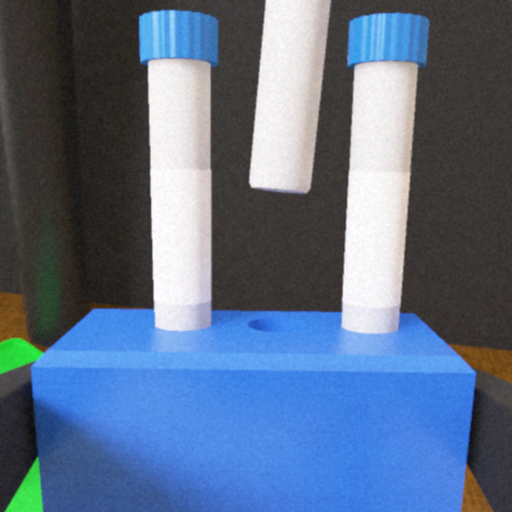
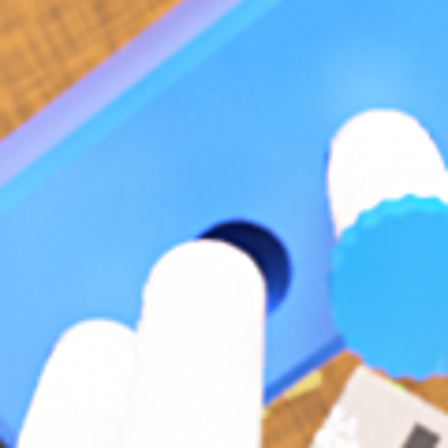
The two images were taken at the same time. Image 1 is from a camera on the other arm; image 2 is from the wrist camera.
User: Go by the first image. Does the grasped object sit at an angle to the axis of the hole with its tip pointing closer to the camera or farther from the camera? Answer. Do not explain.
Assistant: Closer
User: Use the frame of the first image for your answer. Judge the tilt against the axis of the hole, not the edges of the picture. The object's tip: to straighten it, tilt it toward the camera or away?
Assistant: Away, by 5°.
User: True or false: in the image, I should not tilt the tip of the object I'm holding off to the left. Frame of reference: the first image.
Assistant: True
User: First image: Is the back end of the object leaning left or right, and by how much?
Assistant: Right, 5°
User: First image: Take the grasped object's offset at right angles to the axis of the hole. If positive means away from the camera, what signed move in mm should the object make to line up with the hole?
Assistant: +5.0 mm
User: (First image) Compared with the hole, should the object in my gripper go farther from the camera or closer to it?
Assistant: It should go farther from the camera.
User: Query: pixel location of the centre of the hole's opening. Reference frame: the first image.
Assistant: (276, 324)
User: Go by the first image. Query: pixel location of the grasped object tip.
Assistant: (279, 190)
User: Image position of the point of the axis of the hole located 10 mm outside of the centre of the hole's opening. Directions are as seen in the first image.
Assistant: (277, 277)
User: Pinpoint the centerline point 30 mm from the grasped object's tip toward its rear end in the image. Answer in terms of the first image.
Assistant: (296, 22)
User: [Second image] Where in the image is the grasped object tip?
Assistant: (205, 296)
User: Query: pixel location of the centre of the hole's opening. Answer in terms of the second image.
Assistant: (238, 272)
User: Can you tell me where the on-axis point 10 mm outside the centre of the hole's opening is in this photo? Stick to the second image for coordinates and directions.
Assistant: (236, 293)
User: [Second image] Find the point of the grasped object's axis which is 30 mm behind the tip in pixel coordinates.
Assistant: (191, 420)
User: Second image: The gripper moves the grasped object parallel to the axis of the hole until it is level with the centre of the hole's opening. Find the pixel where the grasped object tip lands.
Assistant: (212, 235)
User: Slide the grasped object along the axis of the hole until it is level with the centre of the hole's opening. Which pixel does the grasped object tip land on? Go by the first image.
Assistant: (276, 330)
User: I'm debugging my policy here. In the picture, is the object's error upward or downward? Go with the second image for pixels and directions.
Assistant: Upward
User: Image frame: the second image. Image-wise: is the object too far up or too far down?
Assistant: Too far up
